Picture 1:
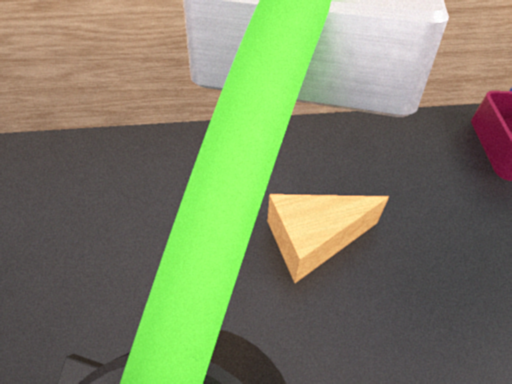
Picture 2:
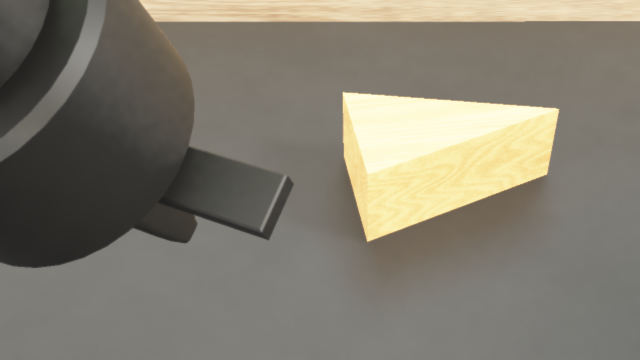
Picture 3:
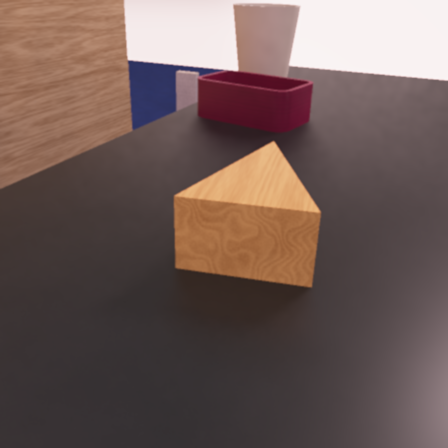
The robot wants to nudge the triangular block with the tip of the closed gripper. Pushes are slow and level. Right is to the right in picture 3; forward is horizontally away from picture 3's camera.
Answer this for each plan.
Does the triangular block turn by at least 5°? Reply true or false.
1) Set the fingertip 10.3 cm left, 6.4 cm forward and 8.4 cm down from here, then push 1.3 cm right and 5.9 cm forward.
false
